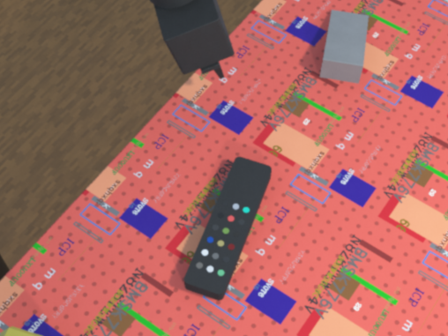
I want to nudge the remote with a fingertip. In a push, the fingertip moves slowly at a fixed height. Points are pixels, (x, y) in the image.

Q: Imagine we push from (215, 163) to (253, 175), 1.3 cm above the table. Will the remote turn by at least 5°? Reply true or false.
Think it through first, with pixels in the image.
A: In the image, it goes mostly right.
The center of mass is at (229, 225).
The push's line passes above the center of mass.
Pushing right, above the center of mass, turns it clockwise.
Answer: true
